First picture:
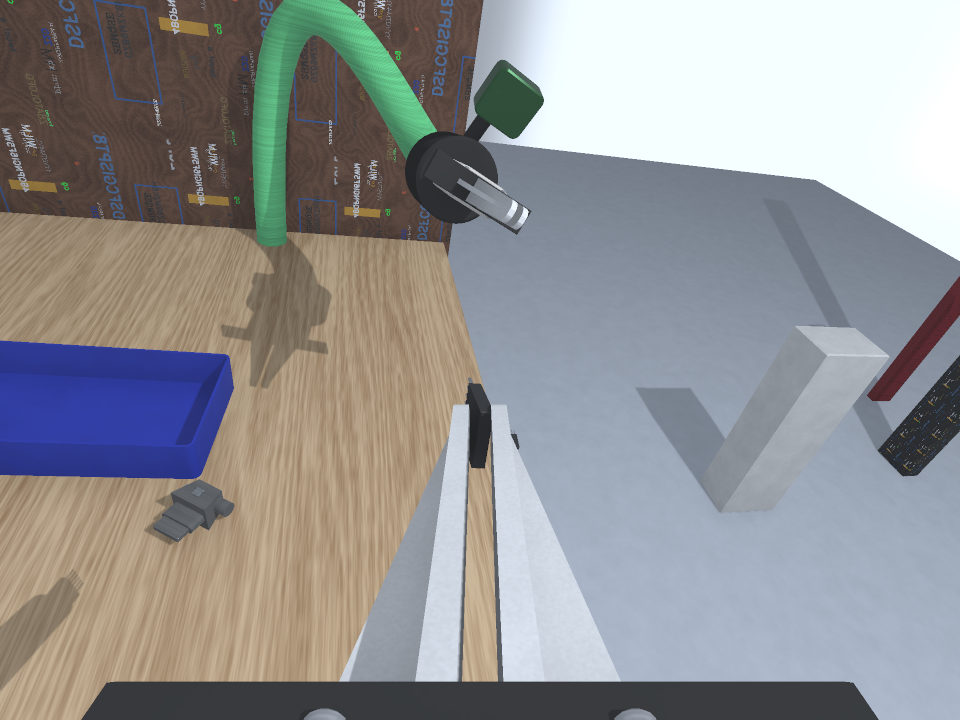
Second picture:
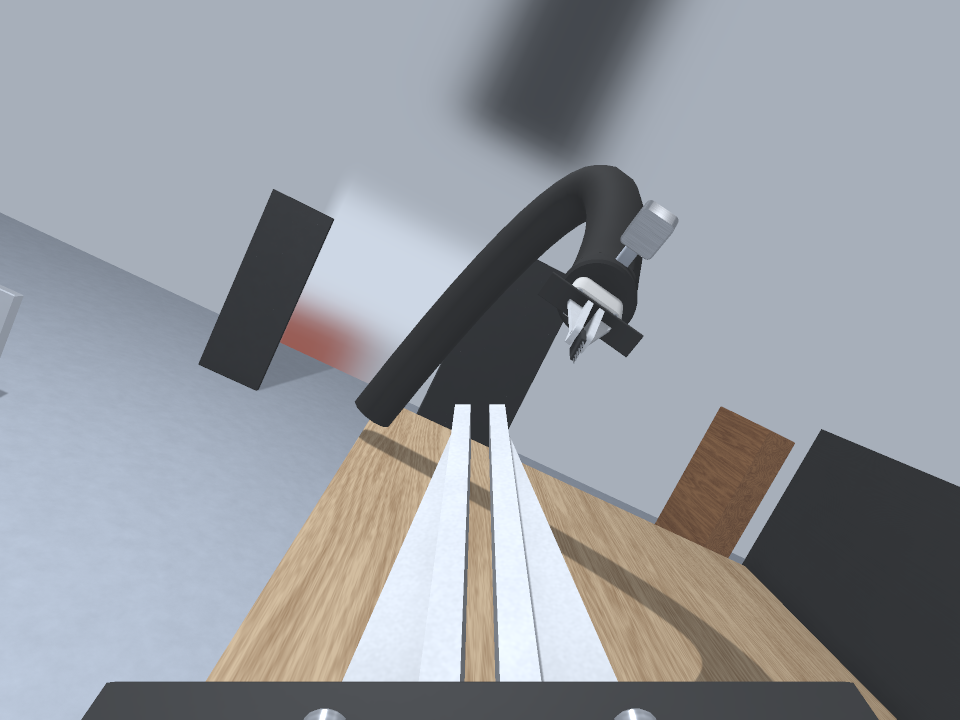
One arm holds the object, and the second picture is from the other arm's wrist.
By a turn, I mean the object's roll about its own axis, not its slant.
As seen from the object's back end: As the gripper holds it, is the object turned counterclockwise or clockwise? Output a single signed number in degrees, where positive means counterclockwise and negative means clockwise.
-8
